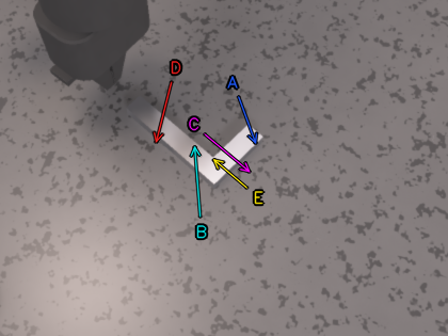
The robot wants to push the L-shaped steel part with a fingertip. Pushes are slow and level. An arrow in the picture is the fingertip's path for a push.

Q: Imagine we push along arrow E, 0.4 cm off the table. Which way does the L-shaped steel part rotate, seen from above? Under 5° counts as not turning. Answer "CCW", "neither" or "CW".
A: neither
